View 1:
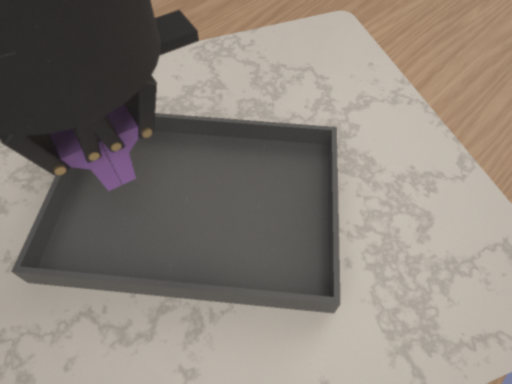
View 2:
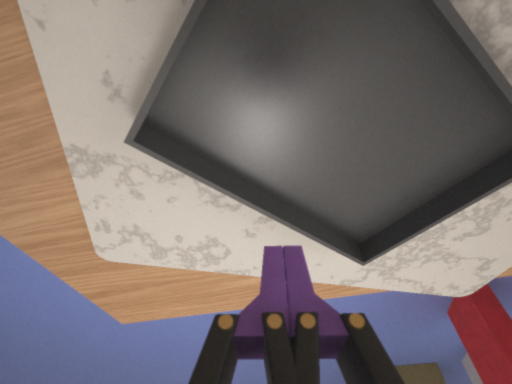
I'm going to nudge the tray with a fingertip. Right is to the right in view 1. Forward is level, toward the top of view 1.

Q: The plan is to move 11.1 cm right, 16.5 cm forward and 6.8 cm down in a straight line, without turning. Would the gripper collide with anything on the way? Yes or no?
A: No
